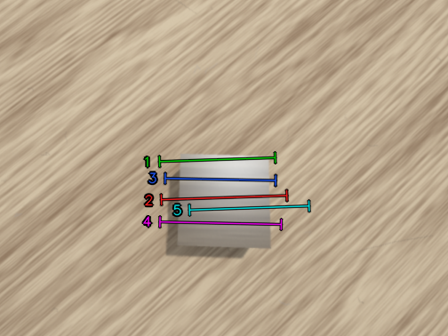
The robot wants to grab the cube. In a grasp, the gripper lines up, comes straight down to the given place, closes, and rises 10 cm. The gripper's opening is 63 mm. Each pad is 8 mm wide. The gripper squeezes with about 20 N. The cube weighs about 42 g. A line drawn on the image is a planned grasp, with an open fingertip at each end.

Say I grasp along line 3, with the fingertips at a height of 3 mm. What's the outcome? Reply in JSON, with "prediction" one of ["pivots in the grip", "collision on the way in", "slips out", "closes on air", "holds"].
{"prediction": "holds"}
